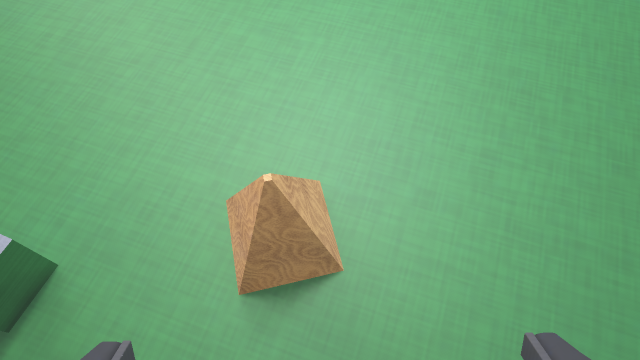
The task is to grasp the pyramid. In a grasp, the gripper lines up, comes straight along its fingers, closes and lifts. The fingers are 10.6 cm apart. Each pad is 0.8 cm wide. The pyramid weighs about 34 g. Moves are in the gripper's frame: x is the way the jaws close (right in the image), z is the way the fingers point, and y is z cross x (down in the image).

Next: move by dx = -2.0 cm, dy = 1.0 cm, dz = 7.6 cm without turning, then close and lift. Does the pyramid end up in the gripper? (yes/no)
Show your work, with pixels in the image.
Open fingertips: [163, 247] and [396, 242]
Their height above the table: 2.3 cm
Way in: clear.
The fingers overlap it by 0.5 cm from their tips.
They meet a corner or a slope.
That's too steep for friction to hold.
Answer: no
